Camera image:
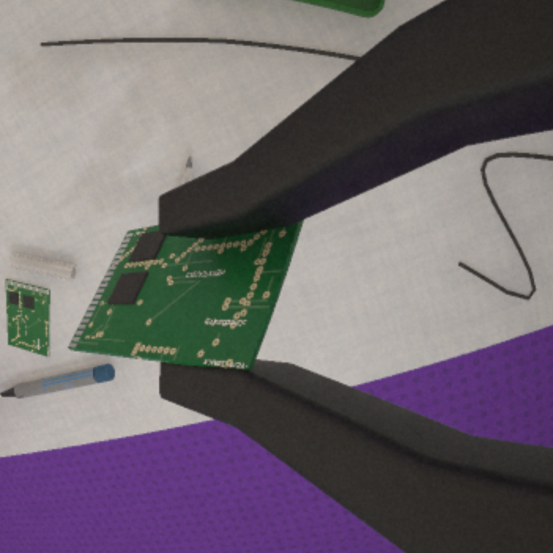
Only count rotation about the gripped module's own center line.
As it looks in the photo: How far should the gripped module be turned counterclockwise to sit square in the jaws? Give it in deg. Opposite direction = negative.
+32
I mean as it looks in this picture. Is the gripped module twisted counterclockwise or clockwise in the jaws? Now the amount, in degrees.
Clockwise, 32°
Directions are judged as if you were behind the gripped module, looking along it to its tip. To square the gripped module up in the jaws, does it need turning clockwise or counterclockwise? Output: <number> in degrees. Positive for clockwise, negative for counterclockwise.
-32
